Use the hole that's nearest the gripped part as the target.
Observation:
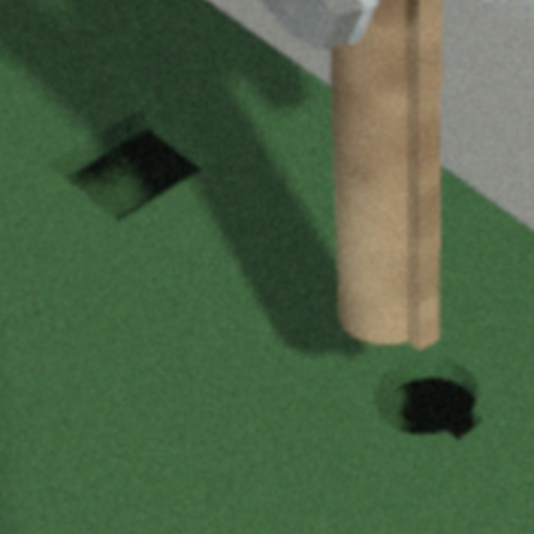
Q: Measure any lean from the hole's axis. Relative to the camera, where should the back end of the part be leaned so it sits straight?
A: Toward the camera

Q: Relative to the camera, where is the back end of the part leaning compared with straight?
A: Away from the camera

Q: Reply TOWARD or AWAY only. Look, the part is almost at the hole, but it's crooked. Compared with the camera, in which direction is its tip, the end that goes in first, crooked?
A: TOWARD

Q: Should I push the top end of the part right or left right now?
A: Left

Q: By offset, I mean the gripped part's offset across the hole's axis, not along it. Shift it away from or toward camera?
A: Away

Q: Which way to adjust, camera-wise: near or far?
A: Far.

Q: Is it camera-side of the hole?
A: Yes.

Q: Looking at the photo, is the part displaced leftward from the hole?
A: Yes
